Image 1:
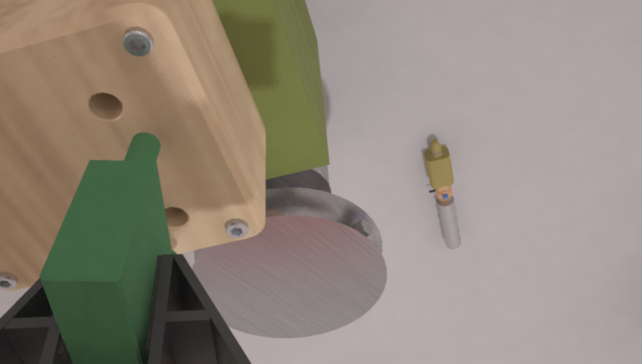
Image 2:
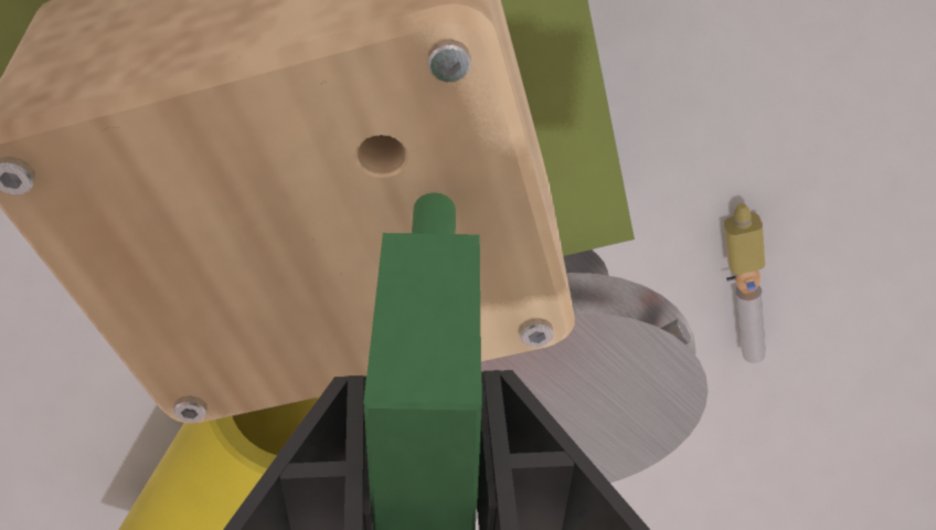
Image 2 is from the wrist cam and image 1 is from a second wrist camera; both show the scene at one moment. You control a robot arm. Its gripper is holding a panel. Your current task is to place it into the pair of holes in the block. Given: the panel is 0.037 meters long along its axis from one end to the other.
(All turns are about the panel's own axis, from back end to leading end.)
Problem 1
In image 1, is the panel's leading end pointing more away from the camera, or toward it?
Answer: Away

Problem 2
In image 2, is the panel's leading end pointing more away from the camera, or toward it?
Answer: Away
